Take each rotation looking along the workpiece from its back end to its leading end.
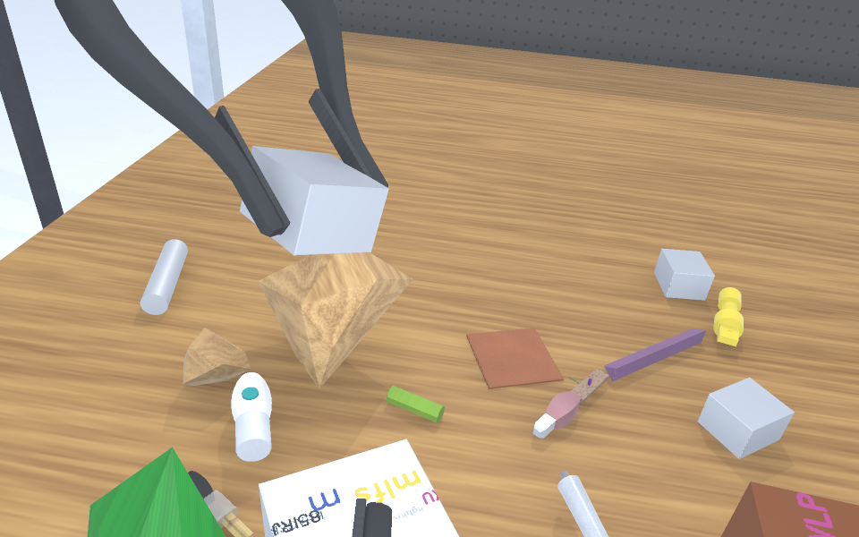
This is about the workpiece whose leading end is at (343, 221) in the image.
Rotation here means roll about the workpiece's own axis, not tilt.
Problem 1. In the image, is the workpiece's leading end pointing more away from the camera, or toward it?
Toward
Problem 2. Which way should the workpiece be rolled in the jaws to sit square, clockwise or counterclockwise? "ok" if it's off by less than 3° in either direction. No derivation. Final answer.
Clockwise
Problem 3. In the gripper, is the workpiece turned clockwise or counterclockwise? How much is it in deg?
16° counterclockwise
